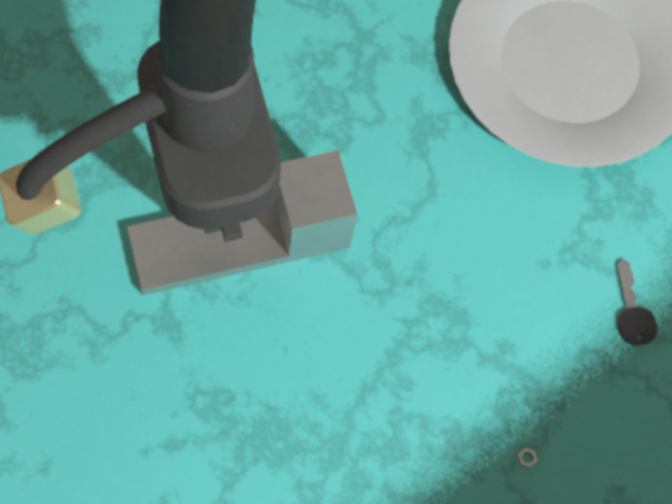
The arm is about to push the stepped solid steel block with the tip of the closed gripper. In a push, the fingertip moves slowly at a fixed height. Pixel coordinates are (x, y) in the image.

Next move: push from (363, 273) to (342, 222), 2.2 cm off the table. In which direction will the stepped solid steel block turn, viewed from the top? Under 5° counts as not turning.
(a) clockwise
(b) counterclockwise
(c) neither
b
